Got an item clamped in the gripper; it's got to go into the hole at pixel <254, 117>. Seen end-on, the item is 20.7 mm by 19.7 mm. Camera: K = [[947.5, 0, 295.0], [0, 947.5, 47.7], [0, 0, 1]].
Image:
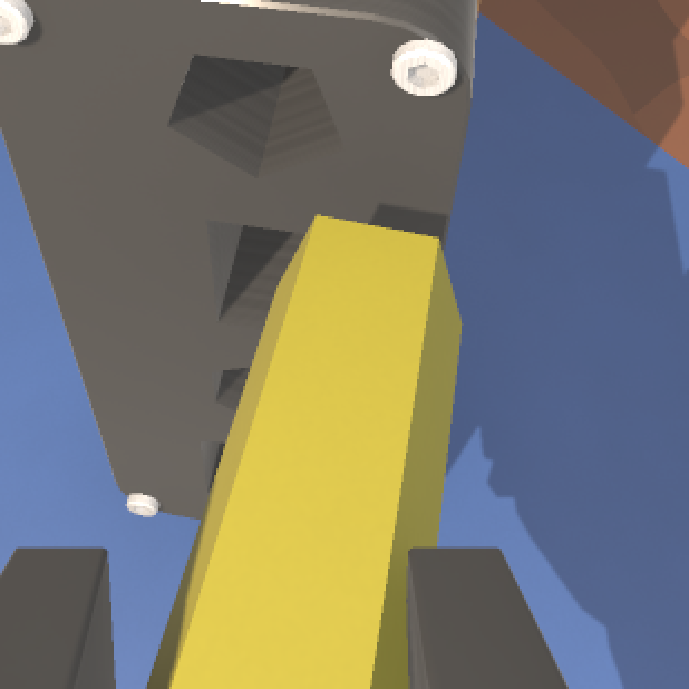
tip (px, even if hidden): (372, 277)
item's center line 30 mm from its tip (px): (312, 543)
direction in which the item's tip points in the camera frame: [0.23, -0.55, 0.80]
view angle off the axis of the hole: 49°
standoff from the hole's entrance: 12.7 mm
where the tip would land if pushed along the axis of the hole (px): (384, 186)

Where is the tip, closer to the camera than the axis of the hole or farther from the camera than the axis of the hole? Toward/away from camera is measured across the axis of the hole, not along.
farther

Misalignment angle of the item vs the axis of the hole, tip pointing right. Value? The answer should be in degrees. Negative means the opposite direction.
4

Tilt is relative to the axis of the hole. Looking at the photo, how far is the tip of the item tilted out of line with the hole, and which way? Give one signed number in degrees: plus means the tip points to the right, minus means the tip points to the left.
4°

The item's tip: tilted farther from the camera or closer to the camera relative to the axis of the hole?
farther

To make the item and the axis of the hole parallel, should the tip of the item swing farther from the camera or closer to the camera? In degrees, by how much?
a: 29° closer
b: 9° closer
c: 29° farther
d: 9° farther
b
